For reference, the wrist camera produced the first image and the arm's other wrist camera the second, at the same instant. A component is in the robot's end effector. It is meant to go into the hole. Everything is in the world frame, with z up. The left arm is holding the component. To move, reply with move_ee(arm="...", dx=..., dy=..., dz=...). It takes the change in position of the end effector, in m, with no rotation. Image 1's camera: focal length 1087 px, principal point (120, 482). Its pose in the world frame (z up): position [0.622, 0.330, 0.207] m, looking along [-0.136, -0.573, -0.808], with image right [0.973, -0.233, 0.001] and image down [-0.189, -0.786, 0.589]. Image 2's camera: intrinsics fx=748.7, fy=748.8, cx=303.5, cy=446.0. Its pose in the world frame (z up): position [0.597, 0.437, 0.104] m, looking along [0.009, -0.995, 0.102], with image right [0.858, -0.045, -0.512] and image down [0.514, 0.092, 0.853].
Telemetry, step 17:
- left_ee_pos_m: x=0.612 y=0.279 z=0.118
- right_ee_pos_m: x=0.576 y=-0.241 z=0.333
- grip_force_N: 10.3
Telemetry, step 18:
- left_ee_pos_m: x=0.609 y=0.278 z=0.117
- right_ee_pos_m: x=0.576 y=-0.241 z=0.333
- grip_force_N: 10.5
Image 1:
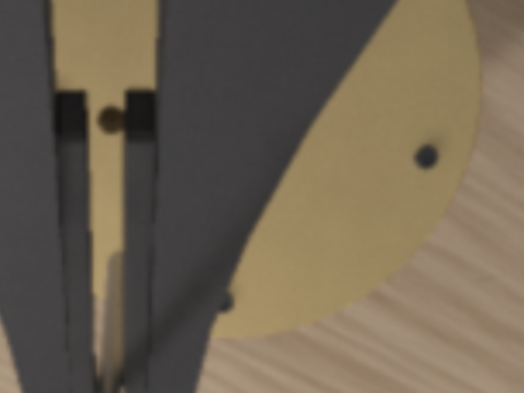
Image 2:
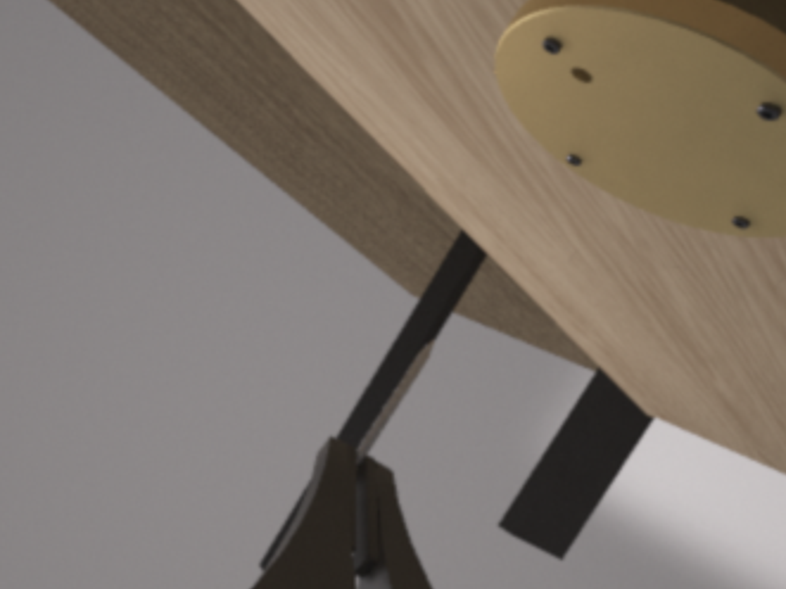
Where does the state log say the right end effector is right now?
x=0.576 y=-0.241 z=0.333
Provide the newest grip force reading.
10.5 N
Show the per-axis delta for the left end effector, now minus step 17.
x=-0.003 y=-0.001 z=-0.001
